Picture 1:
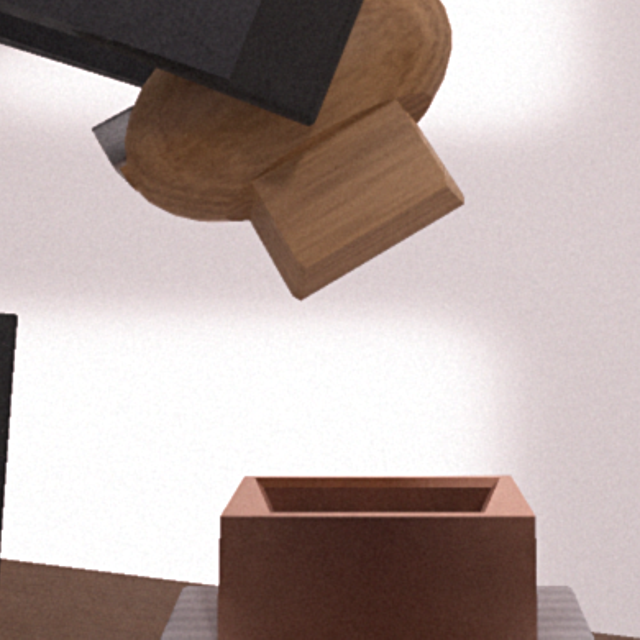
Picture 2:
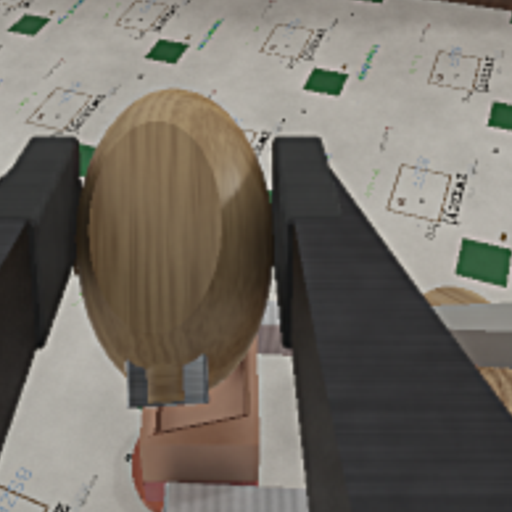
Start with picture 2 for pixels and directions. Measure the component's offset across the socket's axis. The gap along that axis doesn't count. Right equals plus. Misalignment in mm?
2.4 mm

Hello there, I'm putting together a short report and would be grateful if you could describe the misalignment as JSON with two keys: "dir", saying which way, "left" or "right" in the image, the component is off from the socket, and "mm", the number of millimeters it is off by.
{"dir": "right", "mm": 2.4}

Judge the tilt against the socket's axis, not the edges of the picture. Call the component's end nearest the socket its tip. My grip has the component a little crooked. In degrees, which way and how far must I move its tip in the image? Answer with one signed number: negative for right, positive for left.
14.6°

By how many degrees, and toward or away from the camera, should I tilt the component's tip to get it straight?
30.8 degrees, toward the camera.

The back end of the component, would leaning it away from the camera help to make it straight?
Yes
